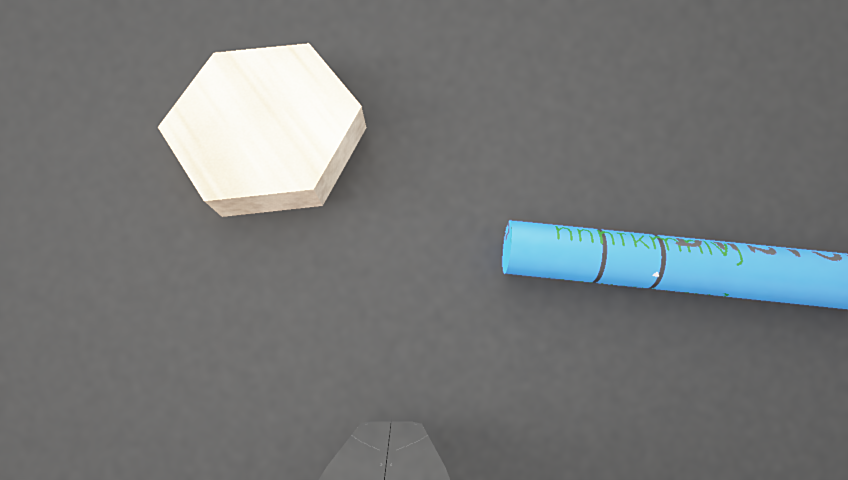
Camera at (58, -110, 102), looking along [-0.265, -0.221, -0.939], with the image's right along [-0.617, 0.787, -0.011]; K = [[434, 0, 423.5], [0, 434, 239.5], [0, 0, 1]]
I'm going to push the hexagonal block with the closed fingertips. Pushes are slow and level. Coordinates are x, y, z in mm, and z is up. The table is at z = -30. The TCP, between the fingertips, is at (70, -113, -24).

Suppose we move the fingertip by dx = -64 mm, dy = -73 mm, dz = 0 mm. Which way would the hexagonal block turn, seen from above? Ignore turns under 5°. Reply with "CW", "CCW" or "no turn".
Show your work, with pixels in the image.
The push goes from (391, 428) to (347, 125).
In the image, it goes mostly up.
The center of mass is at (266, 127).
The push's line passes right of the center of mass.
Pushing up, right of the center of mass, turns it counterclockwise.
Answer: CCW
